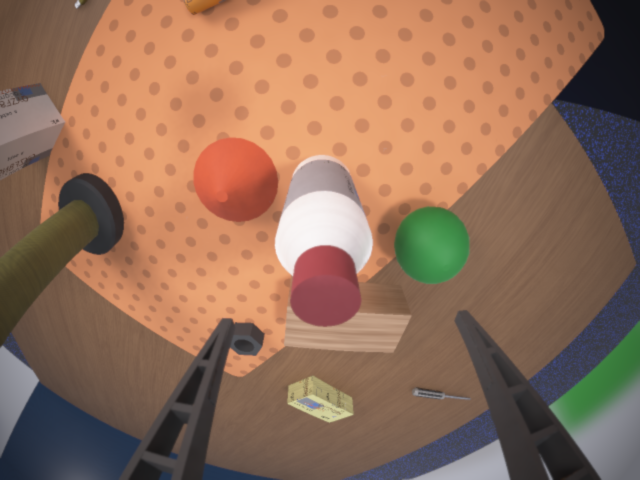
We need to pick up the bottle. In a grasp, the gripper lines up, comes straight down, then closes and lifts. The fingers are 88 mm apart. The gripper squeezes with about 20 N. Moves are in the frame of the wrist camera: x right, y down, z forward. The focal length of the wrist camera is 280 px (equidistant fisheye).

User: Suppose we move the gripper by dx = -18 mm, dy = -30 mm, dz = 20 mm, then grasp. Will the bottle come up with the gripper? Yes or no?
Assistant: No

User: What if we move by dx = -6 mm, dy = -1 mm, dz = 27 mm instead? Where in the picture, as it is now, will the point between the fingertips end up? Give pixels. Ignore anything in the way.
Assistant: [329, 304]

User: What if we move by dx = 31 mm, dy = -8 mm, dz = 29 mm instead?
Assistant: [406, 288]

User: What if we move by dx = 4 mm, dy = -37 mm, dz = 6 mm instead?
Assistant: [358, 226]

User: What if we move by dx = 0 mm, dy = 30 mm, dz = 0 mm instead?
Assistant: [346, 392]

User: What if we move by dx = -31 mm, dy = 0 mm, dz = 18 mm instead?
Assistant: [274, 311]

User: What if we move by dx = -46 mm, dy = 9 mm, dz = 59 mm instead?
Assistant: [260, 308]

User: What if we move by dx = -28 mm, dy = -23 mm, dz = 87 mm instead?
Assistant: [294, 252]

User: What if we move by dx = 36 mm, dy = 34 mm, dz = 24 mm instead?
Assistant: [412, 369]
